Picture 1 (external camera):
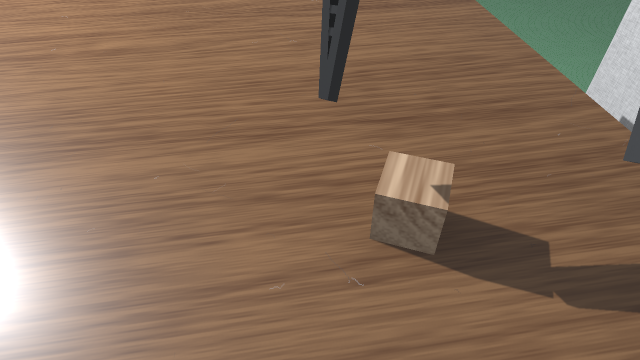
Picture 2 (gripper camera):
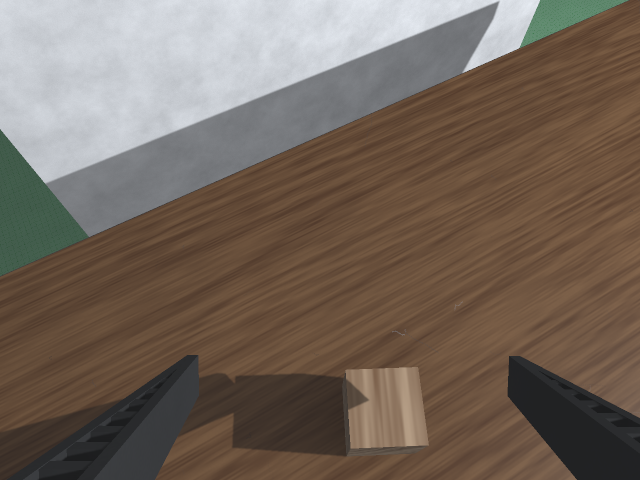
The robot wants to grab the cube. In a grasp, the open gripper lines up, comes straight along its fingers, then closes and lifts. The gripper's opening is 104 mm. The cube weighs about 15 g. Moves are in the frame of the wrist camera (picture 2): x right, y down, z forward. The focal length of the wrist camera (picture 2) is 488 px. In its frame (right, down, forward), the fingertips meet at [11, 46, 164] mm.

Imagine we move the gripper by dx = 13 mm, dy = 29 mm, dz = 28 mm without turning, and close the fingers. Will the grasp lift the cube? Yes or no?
Yes

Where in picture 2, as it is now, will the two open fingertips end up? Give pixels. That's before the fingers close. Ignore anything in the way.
[248, 428] and [512, 429]

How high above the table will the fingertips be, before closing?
23 mm
